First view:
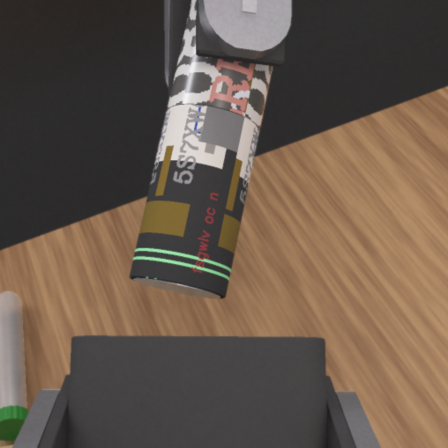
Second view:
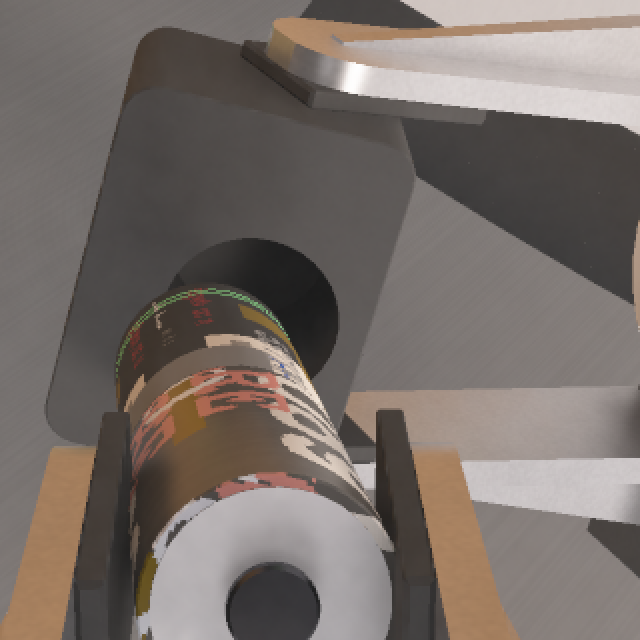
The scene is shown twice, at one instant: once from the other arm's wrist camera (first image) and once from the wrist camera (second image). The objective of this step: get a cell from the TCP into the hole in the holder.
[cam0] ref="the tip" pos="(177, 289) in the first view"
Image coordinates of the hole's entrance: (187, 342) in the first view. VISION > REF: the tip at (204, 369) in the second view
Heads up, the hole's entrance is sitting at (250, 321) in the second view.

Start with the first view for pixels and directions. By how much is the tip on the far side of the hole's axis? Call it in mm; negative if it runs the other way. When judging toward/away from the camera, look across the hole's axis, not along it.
5
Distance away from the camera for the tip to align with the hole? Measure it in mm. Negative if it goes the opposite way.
-5
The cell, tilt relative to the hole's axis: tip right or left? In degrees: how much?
Left, 11.3°
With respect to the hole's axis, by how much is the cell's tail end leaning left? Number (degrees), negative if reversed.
-11.3
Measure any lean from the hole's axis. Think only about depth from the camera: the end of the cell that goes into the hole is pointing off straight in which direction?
Away from the camera
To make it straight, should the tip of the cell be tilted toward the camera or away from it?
The tip should be tilted 3.1° toward the camera.
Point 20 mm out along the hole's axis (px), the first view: (188, 246)
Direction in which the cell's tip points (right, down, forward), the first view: [-0.20, 0.97, -0.16]
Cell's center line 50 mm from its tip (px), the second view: (246, 516)
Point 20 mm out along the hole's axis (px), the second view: (250, 393)
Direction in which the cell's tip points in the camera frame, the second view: [-0.11, -0.11, 0.99]
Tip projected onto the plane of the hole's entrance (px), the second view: (206, 329)
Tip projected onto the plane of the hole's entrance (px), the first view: (176, 344)
